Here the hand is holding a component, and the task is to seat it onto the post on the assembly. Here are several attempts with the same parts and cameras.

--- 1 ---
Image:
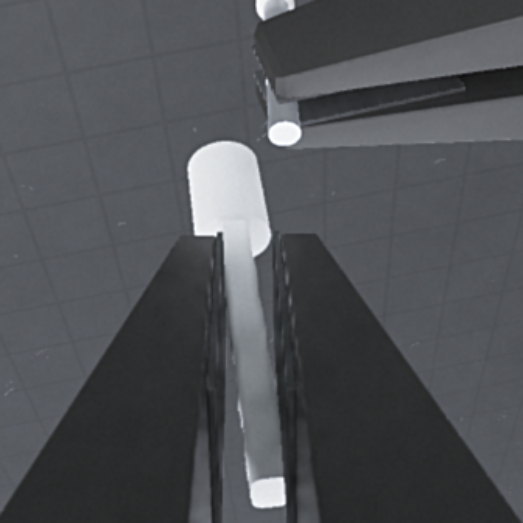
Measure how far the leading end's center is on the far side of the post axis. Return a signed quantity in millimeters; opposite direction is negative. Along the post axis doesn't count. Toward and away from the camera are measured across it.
-4
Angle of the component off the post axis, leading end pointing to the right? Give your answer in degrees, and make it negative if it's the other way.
-6
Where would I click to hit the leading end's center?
[222, 165]
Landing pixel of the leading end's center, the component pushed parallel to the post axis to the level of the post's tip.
[222, 118]
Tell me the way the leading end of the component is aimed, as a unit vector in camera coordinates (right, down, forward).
[-0.06, -0.70, 0.72]

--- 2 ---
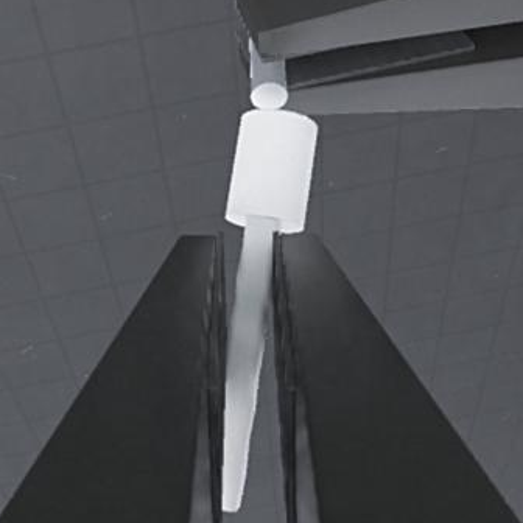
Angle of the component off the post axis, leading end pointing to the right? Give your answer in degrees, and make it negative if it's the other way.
11
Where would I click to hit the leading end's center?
[279, 121]
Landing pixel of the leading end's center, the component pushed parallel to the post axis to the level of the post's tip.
[278, 96]
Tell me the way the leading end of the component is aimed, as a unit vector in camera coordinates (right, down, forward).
[0.18, -0.95, 0.24]

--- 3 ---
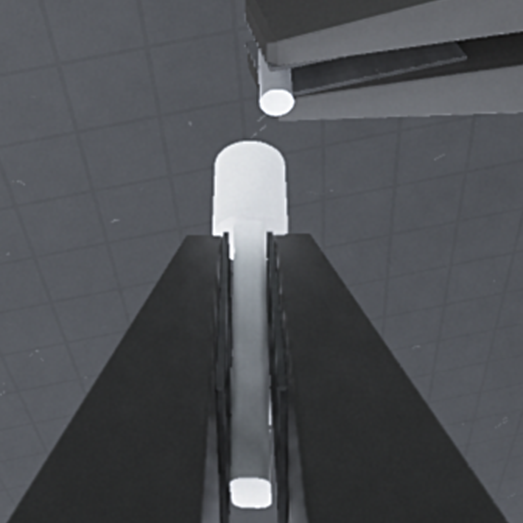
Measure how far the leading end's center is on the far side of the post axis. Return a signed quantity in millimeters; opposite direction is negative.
5
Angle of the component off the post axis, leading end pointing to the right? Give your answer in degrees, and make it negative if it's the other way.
1
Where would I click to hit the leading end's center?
[249, 165]
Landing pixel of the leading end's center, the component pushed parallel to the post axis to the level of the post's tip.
[248, 124]
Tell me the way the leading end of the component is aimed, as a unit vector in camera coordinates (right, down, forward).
[0.06, -0.70, 0.71]
